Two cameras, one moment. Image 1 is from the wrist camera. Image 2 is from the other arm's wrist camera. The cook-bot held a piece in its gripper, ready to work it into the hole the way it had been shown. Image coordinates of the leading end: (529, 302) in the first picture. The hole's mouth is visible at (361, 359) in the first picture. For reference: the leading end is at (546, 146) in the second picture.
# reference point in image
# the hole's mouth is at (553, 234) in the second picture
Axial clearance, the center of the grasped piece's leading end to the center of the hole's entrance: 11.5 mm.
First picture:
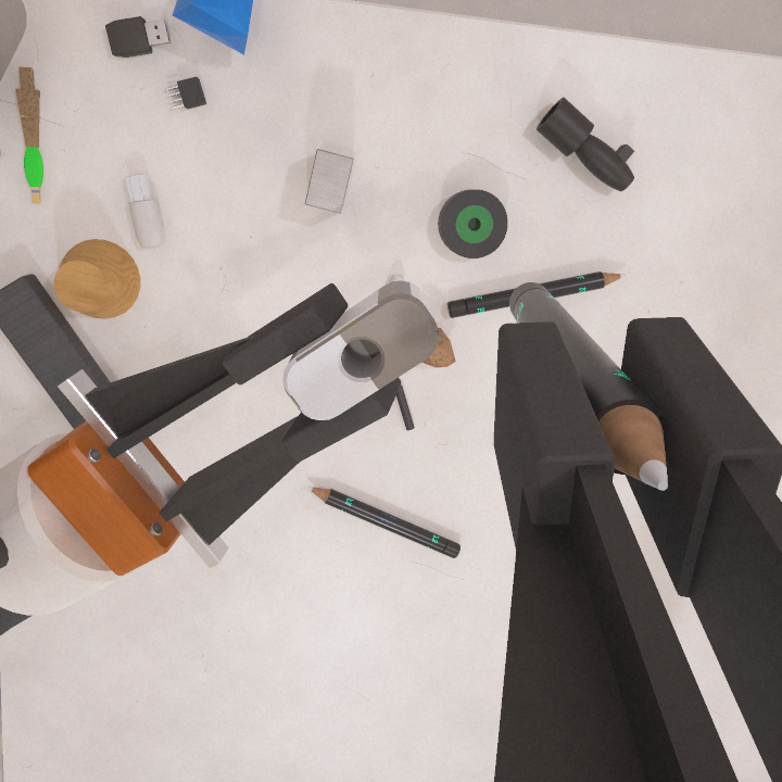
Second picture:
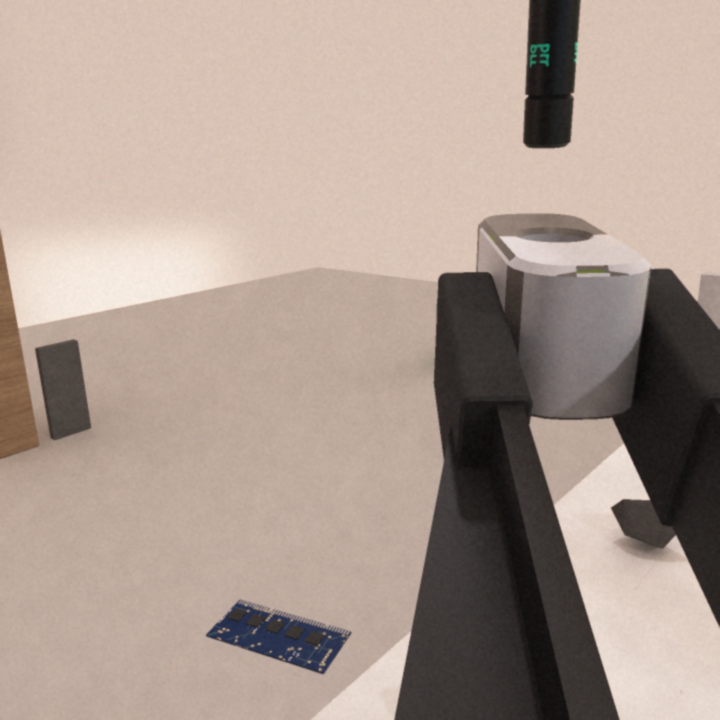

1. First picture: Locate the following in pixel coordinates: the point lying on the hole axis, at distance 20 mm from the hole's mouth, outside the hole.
(358, 379)

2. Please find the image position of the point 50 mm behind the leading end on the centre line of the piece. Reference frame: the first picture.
(562, 346)

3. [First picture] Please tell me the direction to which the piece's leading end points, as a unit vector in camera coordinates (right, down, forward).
[0.05, -0.30, 0.95]

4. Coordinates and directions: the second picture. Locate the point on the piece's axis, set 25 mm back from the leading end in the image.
(553, 30)

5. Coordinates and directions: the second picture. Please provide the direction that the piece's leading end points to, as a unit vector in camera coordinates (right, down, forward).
[0.05, 0.92, 0.40]

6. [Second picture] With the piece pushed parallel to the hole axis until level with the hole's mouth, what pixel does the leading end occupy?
(542, 195)

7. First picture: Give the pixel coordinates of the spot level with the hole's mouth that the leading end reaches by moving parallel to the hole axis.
(522, 294)

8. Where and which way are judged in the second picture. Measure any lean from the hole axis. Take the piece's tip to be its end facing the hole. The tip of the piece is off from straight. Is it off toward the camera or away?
away

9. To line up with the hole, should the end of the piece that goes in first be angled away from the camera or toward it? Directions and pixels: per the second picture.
toward

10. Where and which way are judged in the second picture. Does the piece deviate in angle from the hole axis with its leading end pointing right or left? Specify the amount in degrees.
right, 1°

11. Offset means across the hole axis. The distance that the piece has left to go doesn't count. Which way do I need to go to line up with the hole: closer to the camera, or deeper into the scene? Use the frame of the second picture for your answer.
Closer to the camera.

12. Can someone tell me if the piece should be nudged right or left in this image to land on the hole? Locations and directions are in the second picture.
It should be nudged right.

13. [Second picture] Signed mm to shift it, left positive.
-2.7 mm
